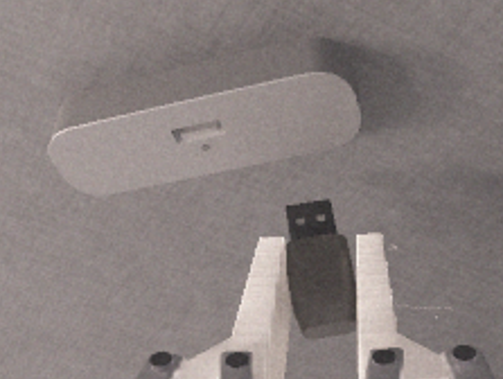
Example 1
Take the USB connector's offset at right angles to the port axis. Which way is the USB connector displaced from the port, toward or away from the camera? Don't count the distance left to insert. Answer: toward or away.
away
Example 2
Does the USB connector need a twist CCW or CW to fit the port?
It needs a 9° twist CCW.
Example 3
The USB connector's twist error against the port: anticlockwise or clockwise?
The twist error is clockwise.
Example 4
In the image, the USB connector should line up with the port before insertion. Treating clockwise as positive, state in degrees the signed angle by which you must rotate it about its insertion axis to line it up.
-9°
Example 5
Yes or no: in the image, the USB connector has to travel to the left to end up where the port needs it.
Yes
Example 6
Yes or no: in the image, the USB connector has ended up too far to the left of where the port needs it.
No
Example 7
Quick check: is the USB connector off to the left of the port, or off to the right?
It's off to the right.
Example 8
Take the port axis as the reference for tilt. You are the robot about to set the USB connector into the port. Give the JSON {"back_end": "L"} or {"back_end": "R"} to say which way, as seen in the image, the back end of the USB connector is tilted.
{"back_end": "R"}
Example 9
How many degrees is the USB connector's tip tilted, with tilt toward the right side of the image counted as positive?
-6°
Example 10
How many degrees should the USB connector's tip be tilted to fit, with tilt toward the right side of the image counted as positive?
6°
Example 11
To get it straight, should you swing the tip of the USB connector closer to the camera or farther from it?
farther
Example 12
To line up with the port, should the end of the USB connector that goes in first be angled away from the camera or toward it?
away
